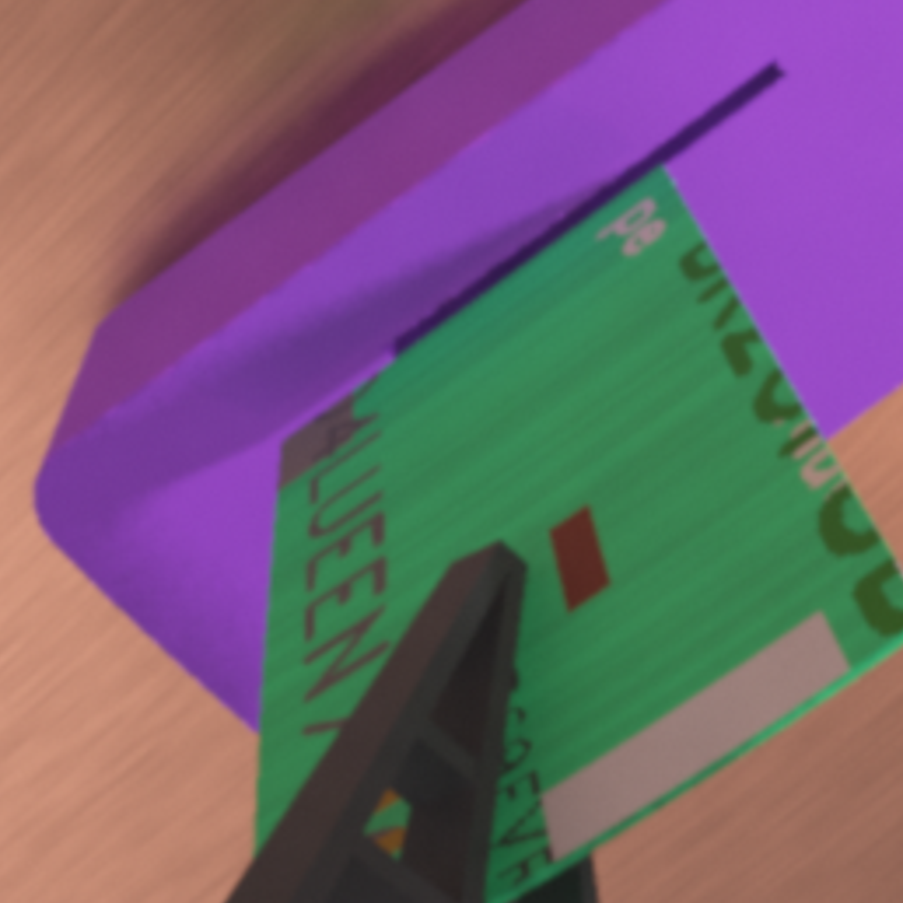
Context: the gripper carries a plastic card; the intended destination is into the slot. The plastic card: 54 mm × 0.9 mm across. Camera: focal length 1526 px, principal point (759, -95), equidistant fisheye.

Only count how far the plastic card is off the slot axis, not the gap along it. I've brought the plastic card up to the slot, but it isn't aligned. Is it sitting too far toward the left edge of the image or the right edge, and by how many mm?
The left edge, 14.8 mm

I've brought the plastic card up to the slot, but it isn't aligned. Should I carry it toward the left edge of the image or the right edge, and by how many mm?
The right edge, 14.8 mm

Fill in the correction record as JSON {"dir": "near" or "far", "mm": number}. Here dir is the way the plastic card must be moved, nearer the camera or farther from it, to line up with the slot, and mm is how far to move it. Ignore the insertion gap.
{"dir": "near", "mm": 6.5}
